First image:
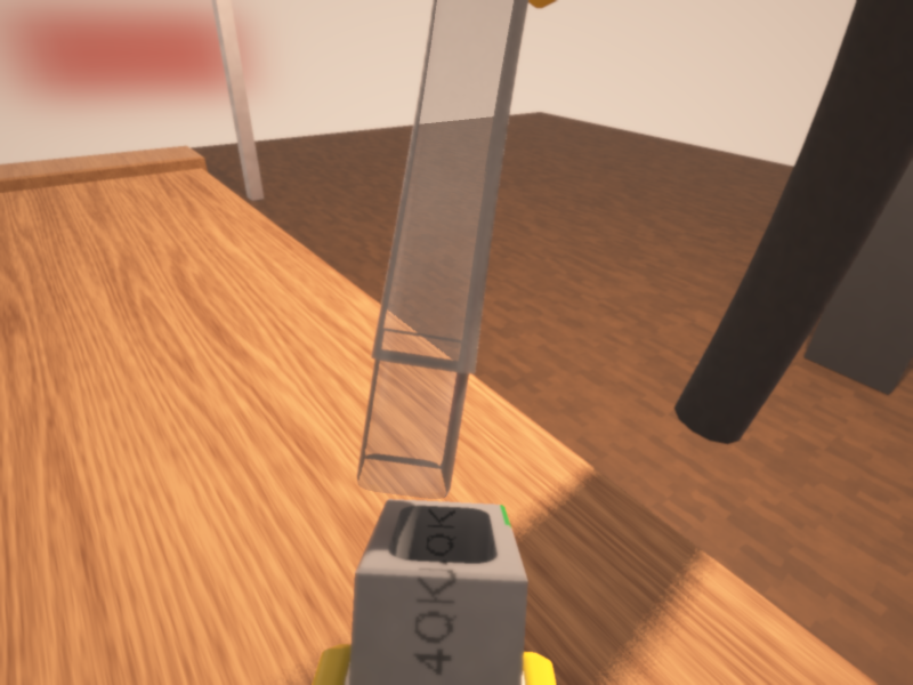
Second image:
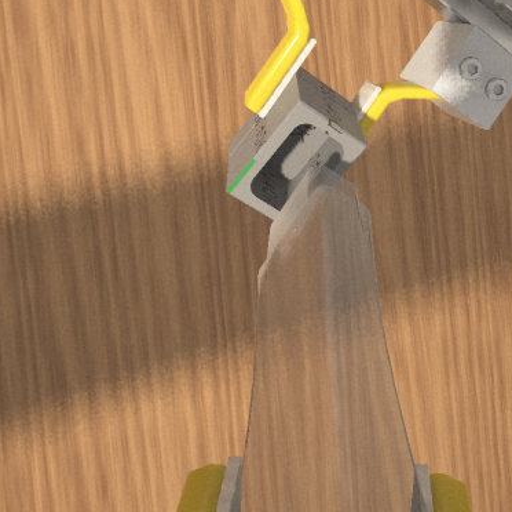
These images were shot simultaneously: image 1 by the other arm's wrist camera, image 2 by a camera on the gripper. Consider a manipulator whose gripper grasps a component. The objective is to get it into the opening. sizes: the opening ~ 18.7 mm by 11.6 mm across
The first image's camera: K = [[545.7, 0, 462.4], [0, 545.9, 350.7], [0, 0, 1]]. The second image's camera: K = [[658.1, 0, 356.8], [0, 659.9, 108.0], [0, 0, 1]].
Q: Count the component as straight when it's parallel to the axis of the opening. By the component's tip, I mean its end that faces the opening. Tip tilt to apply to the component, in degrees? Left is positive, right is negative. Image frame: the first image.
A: -6°
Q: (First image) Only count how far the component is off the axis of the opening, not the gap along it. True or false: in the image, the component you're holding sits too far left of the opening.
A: True
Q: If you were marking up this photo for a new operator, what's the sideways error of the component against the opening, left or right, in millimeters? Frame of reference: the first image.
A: Left, 5 mm
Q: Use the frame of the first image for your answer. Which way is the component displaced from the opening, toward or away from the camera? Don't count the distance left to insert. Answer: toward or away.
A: away
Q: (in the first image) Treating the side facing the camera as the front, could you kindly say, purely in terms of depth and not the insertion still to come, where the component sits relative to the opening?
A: Behind it
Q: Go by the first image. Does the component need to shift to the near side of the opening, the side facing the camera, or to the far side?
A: near
